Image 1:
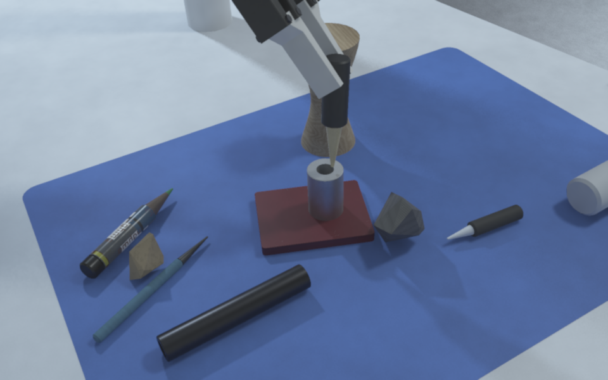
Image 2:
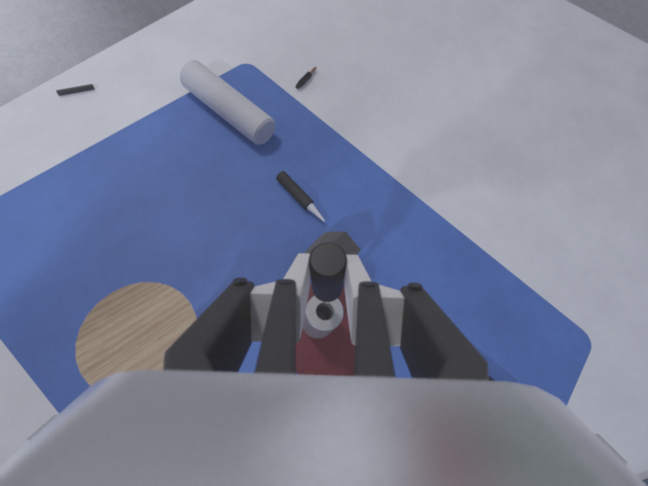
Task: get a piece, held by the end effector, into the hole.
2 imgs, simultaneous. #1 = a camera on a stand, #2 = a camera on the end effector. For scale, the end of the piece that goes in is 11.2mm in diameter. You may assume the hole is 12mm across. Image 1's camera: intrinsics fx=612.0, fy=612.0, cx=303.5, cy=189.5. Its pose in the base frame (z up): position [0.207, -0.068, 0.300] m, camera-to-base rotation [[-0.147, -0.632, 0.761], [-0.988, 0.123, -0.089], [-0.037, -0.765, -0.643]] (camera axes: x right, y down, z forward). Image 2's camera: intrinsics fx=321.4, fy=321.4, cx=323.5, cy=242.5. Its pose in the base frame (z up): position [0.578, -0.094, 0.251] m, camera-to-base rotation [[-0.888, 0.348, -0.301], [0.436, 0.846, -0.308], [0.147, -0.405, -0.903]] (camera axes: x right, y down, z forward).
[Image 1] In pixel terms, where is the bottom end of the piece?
(332, 166)

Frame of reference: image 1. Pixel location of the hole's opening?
(325, 169)

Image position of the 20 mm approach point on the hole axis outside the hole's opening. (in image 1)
(324, 145)

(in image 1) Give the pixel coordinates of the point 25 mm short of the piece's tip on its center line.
(333, 132)

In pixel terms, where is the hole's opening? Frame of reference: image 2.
(324, 311)

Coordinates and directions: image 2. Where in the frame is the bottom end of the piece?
(326, 301)

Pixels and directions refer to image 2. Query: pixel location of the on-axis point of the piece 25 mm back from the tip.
(327, 291)

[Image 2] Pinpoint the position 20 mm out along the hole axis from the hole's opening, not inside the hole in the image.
(330, 304)

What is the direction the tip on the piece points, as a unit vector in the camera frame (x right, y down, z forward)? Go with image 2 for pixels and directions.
[0.00, 0.41, 0.91]

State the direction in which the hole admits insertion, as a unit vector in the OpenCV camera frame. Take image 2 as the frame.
[-0.15, 0.40, 0.90]

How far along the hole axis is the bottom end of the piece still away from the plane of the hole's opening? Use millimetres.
4.0 mm

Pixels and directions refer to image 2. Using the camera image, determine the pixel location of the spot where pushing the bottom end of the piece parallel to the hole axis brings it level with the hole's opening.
(325, 303)

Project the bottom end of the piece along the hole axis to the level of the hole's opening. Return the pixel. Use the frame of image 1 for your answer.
(332, 171)

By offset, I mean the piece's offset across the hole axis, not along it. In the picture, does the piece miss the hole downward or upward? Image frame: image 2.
It misses upward in the picture.

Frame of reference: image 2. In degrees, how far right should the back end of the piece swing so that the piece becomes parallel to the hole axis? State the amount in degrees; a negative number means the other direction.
9

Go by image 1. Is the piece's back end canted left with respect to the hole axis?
No

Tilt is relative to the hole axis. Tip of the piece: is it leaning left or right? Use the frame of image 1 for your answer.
Left.
